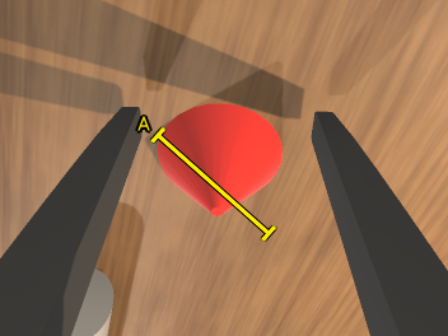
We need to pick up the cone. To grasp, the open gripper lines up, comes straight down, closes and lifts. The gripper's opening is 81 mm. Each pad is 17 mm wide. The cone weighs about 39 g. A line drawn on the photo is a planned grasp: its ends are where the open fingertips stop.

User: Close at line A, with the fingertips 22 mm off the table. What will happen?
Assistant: It slips out of the fingers as they lift.
